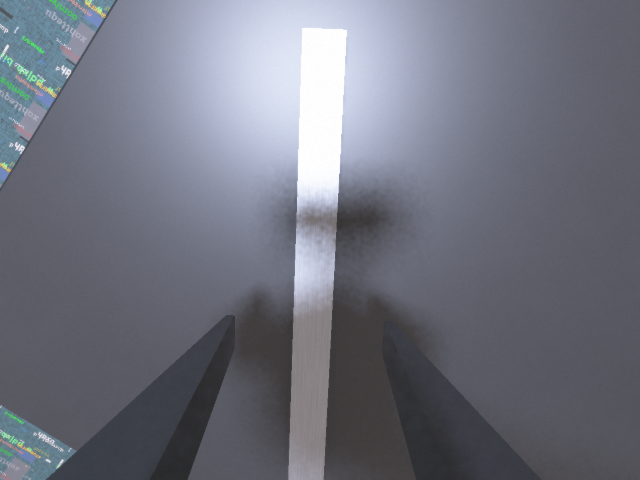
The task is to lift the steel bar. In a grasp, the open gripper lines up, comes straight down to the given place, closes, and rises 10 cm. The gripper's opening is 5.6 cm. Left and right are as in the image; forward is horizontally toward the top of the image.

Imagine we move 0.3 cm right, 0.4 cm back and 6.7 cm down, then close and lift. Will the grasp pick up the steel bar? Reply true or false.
false

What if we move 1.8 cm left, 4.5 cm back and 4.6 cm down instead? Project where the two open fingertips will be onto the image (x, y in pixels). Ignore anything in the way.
(218, 377) and (331, 381)

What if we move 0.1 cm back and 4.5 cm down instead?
(251, 293) and (369, 298)

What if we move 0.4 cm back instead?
(235, 341) and (382, 346)

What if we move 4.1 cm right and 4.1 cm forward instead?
(345, 224) and (500, 230)

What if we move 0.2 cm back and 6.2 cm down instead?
(256, 284) and (365, 288)

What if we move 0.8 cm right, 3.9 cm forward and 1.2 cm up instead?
(248, 235) and (416, 242)

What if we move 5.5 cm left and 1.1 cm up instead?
(74, 343) and (233, 349)
